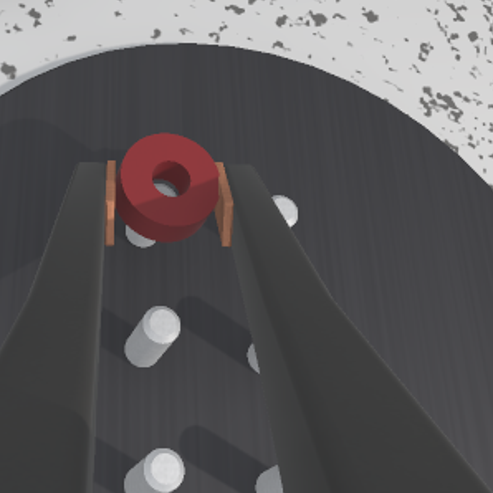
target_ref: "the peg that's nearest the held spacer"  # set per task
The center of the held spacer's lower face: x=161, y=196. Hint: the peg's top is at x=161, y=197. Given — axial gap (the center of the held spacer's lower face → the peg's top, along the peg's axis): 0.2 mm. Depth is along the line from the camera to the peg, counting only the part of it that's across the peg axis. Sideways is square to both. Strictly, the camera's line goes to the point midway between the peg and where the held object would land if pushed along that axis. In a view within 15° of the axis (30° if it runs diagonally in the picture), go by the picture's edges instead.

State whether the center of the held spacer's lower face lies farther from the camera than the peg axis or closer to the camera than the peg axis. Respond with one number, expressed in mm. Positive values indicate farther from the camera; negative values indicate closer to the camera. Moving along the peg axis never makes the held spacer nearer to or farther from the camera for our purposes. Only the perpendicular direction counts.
0.1
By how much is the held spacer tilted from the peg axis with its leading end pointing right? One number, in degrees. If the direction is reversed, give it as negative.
0
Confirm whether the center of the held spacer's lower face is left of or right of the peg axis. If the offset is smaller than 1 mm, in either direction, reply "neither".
neither
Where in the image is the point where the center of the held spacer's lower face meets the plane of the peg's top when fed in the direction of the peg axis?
x=161, y=196
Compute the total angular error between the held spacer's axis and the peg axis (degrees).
0 degrees
